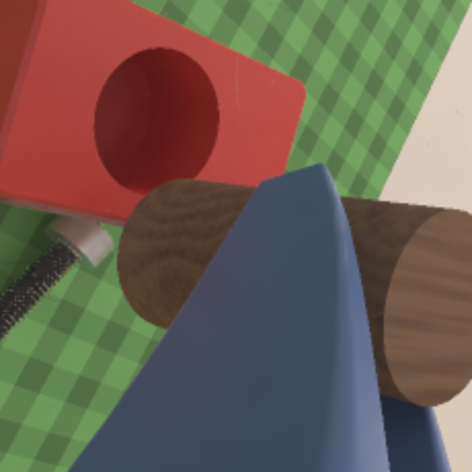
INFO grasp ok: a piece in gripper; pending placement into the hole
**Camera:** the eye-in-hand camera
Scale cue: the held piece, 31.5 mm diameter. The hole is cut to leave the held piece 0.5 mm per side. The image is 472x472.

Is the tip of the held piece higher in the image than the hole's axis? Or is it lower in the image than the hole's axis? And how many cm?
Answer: 2.54 cm lower
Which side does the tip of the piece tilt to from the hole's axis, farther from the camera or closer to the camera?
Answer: farther
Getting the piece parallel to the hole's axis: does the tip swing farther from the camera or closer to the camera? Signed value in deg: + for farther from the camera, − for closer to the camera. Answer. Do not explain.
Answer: -2.5
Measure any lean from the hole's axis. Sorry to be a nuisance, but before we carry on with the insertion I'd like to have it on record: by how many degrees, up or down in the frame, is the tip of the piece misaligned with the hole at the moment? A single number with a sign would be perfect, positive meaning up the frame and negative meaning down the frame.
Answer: -5.7°
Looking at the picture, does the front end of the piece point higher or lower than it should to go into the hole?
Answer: lower
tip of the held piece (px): [184, 254]
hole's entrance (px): [160, 123]
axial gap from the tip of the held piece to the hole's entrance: 1.66 cm
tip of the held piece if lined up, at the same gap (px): [209, 134]
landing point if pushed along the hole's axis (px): [136, 236]
